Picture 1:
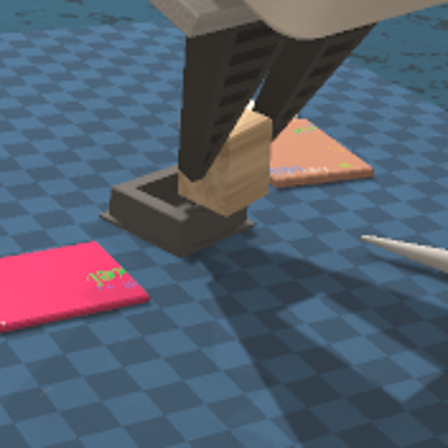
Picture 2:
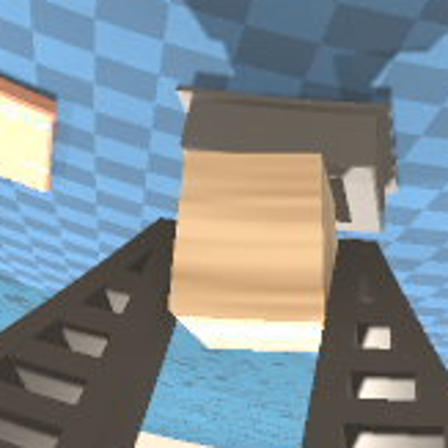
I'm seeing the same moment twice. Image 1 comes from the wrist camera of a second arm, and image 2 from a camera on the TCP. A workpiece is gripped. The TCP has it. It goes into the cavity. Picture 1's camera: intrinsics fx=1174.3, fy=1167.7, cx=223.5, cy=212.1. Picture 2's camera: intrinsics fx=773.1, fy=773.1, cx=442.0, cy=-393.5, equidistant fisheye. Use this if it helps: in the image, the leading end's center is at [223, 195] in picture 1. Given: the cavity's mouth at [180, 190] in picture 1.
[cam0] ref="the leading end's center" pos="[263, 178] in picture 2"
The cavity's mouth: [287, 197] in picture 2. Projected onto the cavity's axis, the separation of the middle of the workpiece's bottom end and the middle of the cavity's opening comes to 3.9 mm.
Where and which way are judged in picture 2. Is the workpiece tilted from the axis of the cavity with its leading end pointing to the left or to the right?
Left

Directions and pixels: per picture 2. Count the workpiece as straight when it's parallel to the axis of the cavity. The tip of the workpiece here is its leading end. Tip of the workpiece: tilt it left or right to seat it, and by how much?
Right by 6°

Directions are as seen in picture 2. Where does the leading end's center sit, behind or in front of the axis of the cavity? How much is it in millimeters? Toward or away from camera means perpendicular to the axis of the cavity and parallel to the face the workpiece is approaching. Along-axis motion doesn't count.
In front, 15.1 mm

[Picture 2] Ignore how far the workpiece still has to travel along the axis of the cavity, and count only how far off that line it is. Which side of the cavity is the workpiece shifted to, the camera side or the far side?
The camera side, 15.1 mm.

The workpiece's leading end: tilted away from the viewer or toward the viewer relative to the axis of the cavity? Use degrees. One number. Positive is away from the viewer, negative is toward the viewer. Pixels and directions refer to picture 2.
+2

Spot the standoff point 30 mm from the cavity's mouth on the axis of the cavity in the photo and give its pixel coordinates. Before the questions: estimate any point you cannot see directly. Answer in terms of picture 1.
[188, 91]

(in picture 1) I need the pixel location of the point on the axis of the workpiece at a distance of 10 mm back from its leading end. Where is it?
[224, 163]

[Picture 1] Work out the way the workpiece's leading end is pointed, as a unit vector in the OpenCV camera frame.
[-0.03, 0.86, 0.51]

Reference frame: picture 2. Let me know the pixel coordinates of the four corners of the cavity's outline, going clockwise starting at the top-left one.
[216, 166], [342, 178], [352, 222], [239, 212]

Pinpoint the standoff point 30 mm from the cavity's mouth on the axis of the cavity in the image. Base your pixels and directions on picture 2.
[264, 373]

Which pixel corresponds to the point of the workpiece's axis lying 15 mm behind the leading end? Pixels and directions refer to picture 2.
[260, 275]

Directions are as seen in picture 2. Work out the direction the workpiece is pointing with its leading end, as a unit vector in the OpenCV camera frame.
[-0.10, -0.38, 0.92]

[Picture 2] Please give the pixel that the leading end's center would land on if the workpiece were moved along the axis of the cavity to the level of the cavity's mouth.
[267, 155]

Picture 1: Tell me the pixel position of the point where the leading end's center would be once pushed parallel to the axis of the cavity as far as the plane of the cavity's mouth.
[222, 208]

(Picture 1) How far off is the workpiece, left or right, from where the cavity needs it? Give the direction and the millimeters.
12.2 mm right

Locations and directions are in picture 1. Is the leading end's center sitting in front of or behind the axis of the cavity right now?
In front
